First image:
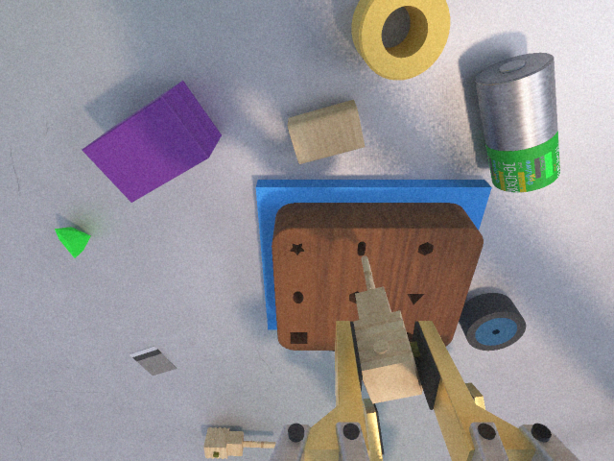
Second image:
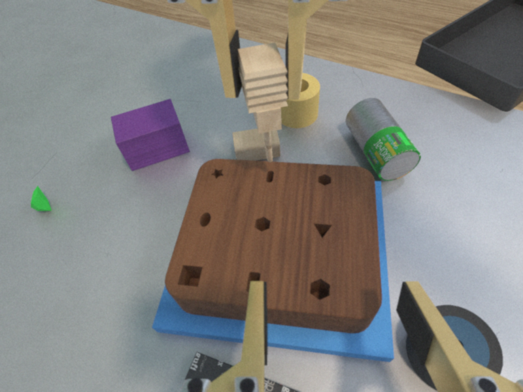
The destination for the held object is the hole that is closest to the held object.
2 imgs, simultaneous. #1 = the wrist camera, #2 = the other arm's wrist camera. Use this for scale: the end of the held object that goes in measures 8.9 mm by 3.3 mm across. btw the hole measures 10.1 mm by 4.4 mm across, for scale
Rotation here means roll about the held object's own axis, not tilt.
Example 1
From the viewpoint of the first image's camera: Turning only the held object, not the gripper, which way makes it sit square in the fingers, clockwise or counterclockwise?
clockwise

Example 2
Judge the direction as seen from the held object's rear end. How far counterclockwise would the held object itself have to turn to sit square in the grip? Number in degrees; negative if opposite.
-19
